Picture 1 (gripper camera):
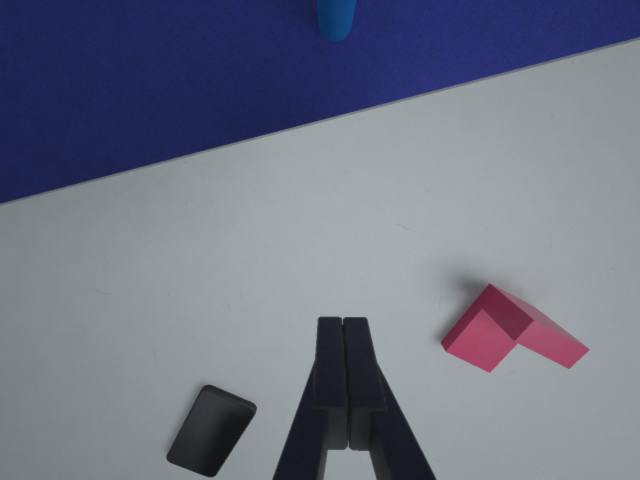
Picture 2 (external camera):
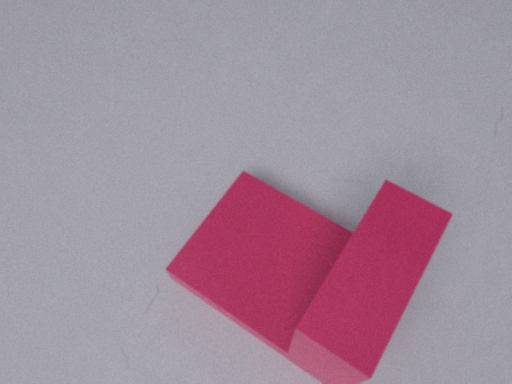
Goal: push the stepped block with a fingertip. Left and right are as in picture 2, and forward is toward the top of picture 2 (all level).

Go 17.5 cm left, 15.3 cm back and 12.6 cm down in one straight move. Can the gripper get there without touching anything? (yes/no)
yes
